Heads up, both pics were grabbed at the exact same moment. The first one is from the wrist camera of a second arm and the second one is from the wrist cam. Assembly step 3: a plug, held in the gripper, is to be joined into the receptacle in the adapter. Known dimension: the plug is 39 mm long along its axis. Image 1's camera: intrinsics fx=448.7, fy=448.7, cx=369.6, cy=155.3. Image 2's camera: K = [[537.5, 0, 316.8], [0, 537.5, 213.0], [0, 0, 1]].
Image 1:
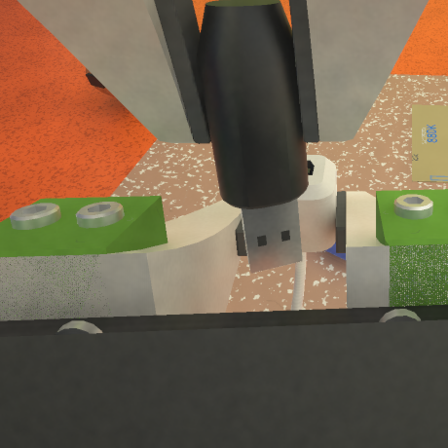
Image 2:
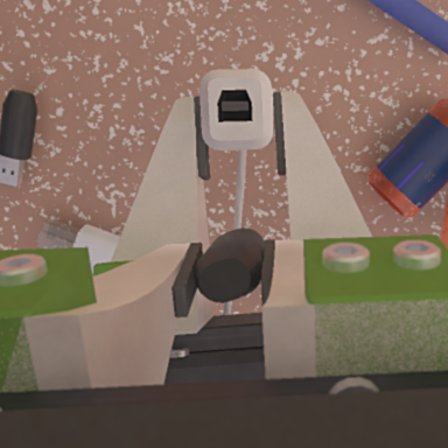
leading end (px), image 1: (273, 254)
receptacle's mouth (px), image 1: (295, 167)
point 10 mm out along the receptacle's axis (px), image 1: (292, 127)
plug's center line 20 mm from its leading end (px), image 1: (260, 141)
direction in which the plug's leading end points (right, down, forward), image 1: [0.00, 0.90, 0.44]
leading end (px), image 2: (242, 243)
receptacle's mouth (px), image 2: (234, 105)
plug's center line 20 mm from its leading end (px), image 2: (235, 259)
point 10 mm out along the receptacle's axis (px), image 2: (230, 101)
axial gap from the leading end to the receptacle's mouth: 1.5 mm
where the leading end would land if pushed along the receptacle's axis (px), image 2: (243, 242)
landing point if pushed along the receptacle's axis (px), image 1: (274, 261)
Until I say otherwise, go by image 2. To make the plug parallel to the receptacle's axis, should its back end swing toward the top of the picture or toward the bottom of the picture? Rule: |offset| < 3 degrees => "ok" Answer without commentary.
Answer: ok
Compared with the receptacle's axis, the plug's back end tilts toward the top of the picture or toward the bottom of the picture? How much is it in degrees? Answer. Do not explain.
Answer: 0 degrees
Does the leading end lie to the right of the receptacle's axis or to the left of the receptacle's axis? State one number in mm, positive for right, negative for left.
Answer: 1.5
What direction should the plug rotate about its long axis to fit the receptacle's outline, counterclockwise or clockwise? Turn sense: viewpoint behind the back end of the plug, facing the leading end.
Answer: clockwise
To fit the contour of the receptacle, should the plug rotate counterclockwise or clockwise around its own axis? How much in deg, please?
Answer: 20 degrees clockwise
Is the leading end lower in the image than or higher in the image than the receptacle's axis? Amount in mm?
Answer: 33.5 mm lower
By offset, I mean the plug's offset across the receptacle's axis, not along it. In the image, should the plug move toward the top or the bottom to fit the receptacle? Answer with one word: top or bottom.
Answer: top
